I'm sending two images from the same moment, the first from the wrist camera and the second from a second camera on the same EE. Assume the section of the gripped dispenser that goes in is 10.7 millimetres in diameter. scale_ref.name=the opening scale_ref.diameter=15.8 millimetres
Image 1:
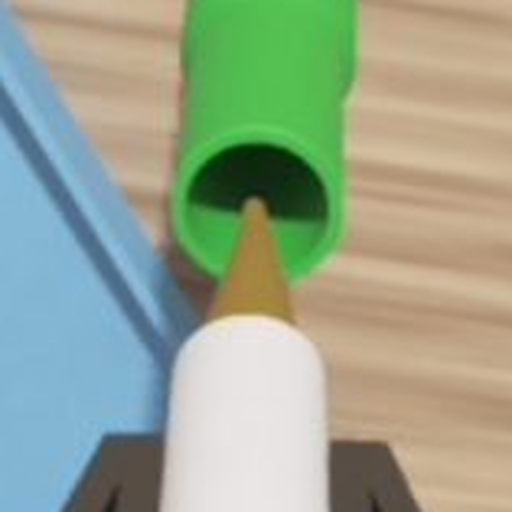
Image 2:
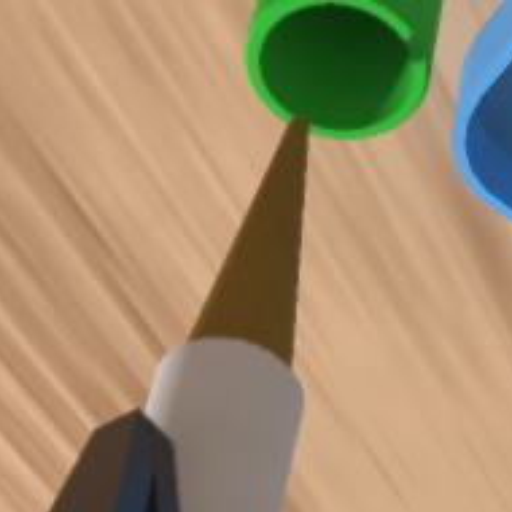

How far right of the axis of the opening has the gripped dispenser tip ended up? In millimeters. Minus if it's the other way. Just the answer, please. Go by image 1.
-0.3
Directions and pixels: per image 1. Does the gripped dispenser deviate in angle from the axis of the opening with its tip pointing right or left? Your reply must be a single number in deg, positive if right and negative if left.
-1
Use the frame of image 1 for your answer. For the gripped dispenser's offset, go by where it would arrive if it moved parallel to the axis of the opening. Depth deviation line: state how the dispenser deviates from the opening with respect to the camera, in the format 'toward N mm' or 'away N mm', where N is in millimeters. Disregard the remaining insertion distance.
toward 3.4 mm
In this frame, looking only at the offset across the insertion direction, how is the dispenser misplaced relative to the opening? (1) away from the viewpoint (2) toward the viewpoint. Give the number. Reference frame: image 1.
2
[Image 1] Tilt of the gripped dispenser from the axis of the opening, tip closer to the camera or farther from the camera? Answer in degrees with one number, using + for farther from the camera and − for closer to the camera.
1
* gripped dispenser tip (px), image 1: (254, 208)
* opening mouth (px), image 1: (257, 209)
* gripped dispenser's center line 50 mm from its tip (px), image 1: (245, 473)
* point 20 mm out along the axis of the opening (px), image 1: (250, 301)
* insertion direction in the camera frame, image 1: [0.02, -0.62, 0.78]
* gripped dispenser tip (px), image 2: (299, 125)
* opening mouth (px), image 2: (336, 69)
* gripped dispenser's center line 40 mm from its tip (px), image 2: (220, 429)
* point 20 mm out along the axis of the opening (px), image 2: (306, 208)
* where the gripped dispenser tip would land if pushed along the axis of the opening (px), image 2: (308, 82)
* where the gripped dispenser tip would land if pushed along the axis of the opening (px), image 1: (256, 180)
